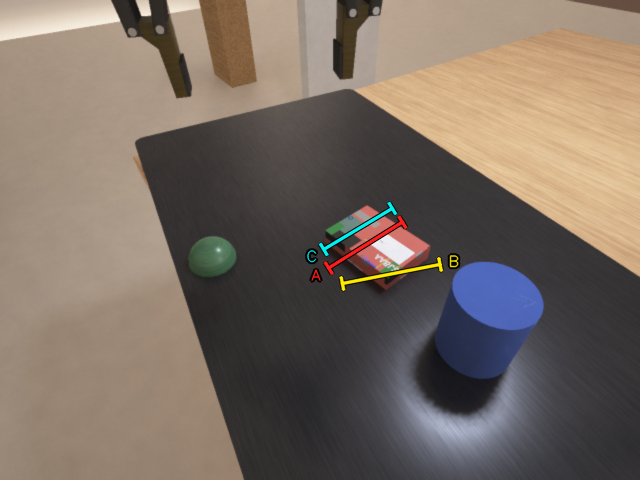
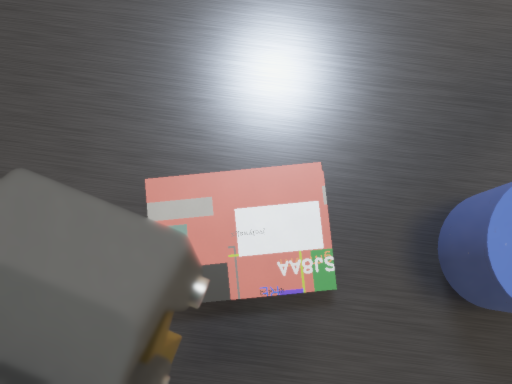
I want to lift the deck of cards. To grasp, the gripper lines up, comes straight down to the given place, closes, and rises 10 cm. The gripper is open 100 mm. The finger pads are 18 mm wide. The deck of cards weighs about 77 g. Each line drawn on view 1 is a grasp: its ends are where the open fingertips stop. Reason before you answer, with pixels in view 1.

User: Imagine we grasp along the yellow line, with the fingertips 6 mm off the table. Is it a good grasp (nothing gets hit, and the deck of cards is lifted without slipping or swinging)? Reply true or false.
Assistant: Open fingertips: (342, 283) and (440, 264)
Way in: clear.
The fingers overlap it by 12 mm from their tips.
They meet a corner or a slope.
That's too steep for friction to hold.
Answer: false
